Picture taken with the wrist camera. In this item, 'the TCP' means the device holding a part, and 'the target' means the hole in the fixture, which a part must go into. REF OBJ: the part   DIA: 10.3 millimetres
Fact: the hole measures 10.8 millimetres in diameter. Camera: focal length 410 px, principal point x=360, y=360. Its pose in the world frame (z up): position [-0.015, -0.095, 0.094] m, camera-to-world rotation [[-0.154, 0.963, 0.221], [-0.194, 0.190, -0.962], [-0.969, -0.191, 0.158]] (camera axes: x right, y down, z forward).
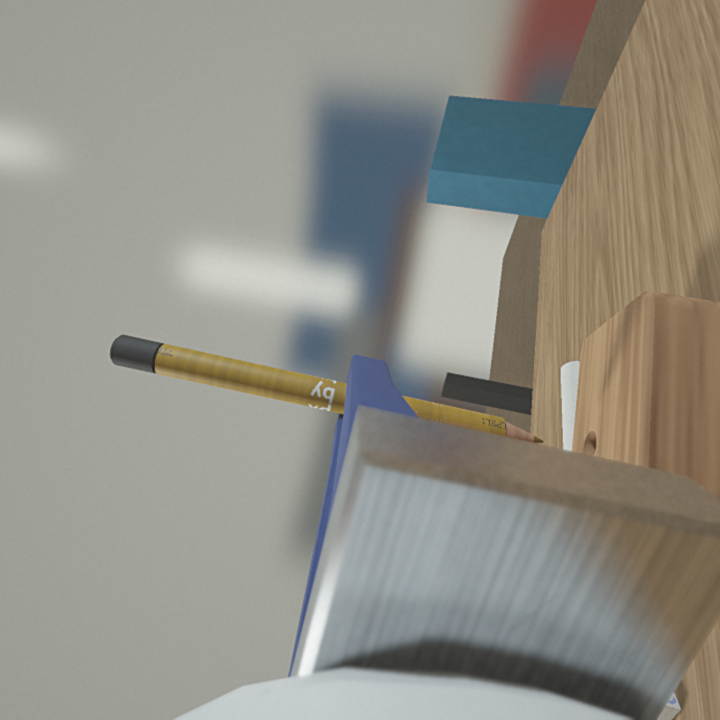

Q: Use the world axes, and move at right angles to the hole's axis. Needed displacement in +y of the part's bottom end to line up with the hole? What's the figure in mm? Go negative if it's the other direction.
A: 0
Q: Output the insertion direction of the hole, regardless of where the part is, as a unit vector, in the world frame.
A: [0.00, 0.00, -1.00]
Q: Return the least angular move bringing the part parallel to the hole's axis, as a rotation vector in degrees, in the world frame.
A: [12, 4, 0]
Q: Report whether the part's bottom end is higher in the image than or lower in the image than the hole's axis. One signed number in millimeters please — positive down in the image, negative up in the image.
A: 2
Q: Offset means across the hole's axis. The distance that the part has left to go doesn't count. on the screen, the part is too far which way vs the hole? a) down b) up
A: a
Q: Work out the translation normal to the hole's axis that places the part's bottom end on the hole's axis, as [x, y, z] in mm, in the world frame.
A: [-2.0, 0.0, 0.0]
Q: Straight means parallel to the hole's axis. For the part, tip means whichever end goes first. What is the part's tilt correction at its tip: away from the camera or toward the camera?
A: The tip needs 13° toward the camera.
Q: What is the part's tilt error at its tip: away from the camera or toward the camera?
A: The tip is off by 13° away from the camera.
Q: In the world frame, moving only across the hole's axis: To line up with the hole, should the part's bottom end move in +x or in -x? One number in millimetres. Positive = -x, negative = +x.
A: 2
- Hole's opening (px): x=588, y=445
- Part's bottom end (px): x=542, y=441
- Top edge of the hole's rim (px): x=591, y=430
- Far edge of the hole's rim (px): x=582, y=444
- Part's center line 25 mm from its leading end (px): x=474, y=426
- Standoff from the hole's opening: 15 mm
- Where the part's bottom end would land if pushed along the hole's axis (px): x=587, y=451
